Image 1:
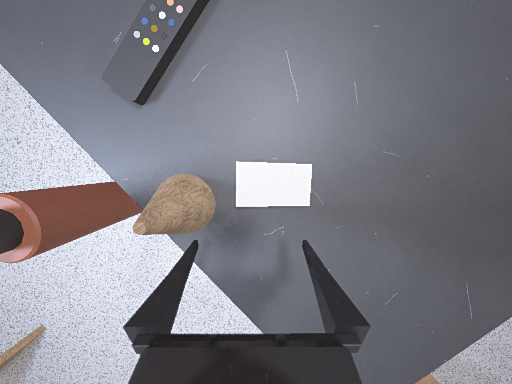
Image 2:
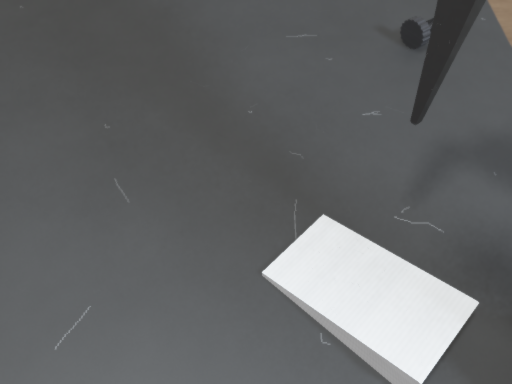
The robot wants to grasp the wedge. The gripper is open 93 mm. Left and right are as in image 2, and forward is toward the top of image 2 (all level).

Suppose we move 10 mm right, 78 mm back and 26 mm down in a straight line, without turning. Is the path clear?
No.
